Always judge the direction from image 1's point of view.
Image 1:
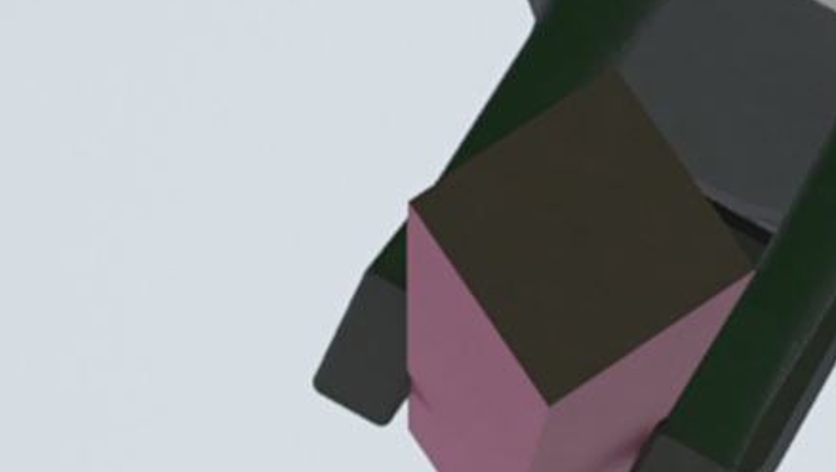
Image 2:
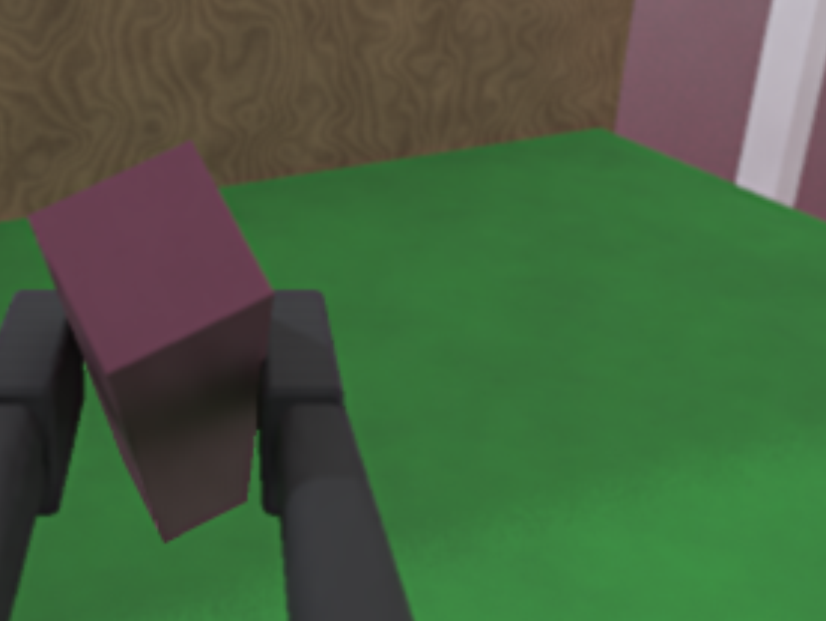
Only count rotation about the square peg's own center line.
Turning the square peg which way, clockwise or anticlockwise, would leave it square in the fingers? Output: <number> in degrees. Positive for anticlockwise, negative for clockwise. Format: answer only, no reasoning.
27

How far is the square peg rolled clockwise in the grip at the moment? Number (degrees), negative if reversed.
27
